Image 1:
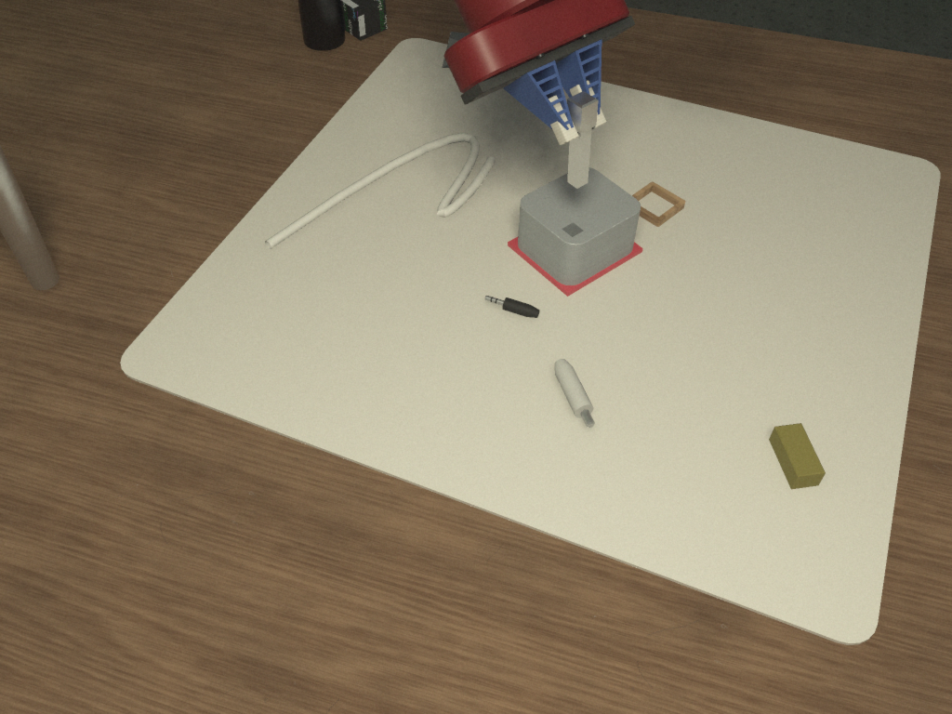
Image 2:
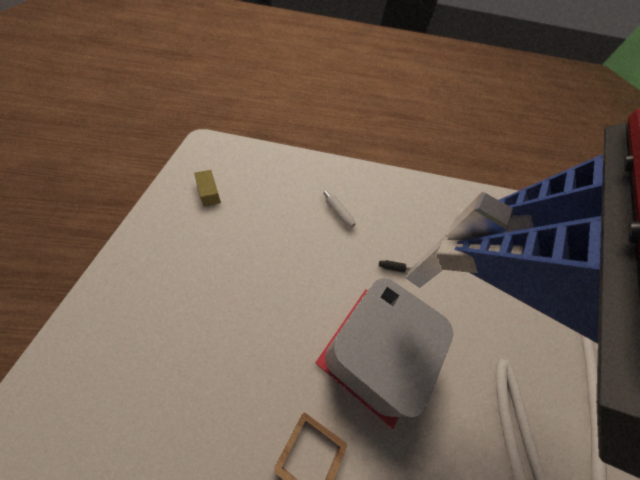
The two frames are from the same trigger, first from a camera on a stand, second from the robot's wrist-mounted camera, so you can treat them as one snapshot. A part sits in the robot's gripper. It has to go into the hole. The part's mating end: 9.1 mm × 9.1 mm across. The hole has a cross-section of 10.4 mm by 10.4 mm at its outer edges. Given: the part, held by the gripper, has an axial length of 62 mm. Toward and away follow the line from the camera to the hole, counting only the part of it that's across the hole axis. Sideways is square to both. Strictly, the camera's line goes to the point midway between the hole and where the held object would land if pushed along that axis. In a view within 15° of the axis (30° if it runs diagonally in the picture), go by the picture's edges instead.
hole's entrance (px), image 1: (572, 229)
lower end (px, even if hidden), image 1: (577, 183)
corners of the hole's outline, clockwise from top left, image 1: (561, 228), (573, 222), (583, 230), (572, 237)
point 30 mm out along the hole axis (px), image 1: (577, 194)
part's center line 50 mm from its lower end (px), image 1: (581, 115)
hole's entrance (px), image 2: (390, 296)
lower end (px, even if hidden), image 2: (415, 277)
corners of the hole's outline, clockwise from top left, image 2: (386, 286), (399, 295), (393, 306), (380, 297)
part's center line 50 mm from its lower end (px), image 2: (474, 226)
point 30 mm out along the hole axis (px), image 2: (407, 278)
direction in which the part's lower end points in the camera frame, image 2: [-0.17, 0.55, 0.81]
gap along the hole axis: 36.6 mm
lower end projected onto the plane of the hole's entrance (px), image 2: (391, 300)
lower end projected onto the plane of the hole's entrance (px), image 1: (572, 226)
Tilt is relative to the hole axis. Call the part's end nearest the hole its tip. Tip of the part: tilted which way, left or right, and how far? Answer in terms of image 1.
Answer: 2.8° to the right
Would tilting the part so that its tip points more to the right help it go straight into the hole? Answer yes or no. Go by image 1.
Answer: no
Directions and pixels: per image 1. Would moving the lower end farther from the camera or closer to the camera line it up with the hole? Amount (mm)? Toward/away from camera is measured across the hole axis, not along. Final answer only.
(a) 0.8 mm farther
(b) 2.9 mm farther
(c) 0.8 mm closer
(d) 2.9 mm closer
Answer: d
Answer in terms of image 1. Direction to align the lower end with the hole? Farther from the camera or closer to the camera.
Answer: closer
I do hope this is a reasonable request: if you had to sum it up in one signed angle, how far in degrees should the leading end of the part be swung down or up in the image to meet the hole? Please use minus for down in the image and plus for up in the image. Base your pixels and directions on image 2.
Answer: -2.0°
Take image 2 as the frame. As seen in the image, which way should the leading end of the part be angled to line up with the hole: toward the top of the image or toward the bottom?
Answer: bottom
